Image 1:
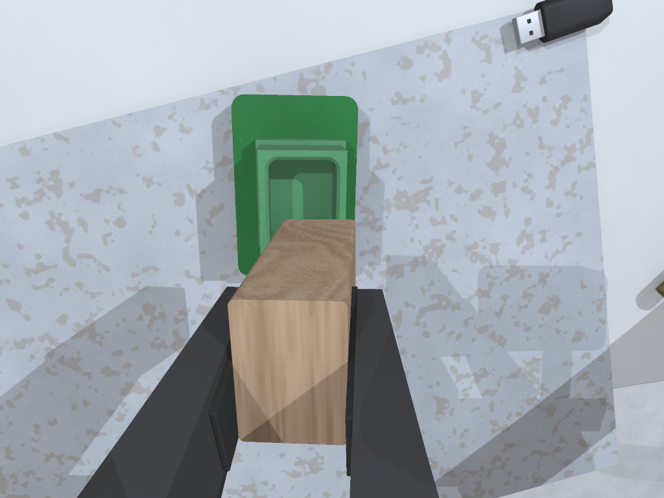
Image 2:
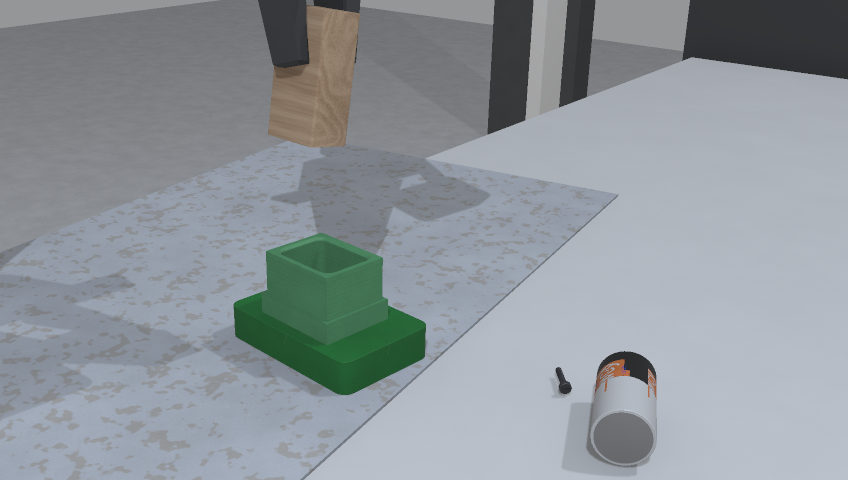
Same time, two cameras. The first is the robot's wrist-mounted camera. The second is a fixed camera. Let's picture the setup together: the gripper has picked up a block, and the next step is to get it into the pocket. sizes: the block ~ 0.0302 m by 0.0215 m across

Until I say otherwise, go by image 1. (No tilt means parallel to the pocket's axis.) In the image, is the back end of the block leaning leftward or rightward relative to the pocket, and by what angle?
Leftward, 9°
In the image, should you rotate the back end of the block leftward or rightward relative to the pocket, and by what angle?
Rightward, 9°
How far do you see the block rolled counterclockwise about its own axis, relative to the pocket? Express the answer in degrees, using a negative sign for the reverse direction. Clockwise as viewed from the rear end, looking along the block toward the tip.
2
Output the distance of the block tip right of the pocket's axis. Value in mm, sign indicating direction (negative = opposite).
3.1
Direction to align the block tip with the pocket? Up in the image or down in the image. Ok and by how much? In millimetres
7.5 mm up
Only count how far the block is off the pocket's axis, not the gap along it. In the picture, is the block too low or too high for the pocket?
It's too low in the picture.
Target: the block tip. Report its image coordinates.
(320, 267)
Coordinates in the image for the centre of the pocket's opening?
(302, 205)
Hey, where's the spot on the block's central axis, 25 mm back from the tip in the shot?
(310, 301)
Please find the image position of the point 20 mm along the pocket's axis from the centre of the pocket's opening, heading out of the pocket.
(304, 216)
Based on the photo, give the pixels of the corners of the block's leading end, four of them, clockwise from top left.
(282, 219), (355, 219), (355, 314), (286, 313)
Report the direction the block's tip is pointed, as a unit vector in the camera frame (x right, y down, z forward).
[0.06, -0.30, 0.95]
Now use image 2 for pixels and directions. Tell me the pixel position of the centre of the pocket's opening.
(324, 254)
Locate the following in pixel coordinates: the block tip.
(306, 140)
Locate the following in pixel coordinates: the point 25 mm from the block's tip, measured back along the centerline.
(312, 85)
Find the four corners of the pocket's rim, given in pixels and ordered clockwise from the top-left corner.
(277, 251), (320, 236), (371, 257), (327, 273)
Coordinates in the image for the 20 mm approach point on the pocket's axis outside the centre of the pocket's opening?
(323, 214)
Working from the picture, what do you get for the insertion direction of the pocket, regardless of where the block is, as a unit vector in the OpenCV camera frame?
[-0.03, 0.93, 0.37]
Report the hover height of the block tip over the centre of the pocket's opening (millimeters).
55.0
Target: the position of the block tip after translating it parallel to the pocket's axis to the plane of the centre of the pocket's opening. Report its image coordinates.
(308, 251)
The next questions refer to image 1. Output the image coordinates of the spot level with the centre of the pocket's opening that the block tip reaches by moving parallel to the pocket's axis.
(310, 222)
